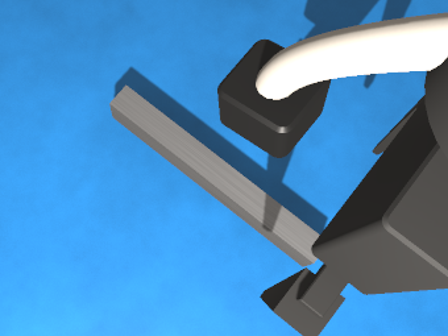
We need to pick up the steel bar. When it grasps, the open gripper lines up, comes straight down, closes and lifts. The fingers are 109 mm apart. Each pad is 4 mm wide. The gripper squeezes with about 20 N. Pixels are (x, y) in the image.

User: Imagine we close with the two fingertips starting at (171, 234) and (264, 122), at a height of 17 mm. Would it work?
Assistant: Yes.
